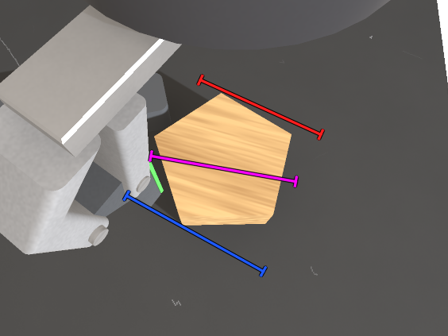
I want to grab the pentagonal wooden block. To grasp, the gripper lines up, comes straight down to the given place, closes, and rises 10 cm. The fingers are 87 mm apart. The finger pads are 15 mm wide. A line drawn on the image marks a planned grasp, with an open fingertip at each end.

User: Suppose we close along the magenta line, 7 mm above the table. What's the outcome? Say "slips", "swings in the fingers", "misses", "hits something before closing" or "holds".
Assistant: holds
